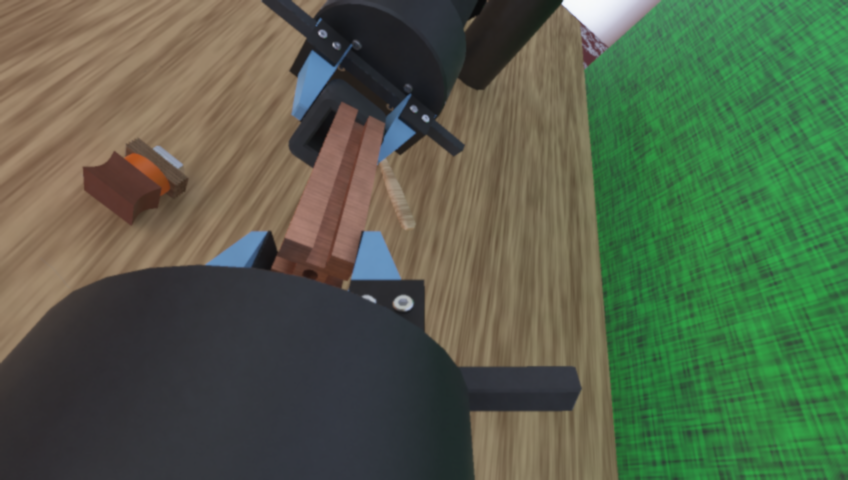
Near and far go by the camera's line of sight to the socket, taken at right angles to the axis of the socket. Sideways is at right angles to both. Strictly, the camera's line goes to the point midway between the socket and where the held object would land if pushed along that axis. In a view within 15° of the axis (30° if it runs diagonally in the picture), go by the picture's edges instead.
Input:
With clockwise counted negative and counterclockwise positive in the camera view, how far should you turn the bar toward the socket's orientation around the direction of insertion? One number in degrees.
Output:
-11°

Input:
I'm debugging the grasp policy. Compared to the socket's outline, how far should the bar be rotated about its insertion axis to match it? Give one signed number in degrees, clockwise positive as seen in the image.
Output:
11°

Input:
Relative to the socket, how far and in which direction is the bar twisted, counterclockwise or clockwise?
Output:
It's twisted 11° counterclockwise.

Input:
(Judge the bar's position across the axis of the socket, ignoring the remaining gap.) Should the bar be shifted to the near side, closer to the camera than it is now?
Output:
No

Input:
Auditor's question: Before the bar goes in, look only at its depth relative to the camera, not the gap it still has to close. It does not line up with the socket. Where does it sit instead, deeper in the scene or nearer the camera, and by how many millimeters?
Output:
Nearer the camera, 11.3 mm

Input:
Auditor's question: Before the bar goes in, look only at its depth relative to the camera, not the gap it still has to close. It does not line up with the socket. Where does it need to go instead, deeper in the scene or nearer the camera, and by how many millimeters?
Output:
Deeper in the scene, 11.3 mm

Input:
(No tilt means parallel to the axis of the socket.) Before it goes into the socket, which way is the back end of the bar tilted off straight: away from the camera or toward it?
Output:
The back end is tilted 9° away from the camera.

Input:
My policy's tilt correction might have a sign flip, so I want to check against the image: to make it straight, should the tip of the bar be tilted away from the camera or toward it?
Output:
The tip should be tilted away from the camera.

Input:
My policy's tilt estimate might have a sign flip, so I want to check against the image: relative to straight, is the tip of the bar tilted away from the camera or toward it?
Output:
The tip is tilted toward the camera.

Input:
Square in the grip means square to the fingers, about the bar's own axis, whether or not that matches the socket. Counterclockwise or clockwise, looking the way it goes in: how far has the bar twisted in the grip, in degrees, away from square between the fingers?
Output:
clockwise, 29 degrees

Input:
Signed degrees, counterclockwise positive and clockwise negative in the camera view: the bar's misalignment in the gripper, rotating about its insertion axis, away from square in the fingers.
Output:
-29°

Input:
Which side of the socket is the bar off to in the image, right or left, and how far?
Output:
Right, 5.4 mm

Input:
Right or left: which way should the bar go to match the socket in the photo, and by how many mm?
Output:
Left, 5.4 mm

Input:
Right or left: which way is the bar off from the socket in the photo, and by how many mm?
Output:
Right, 5.4 mm
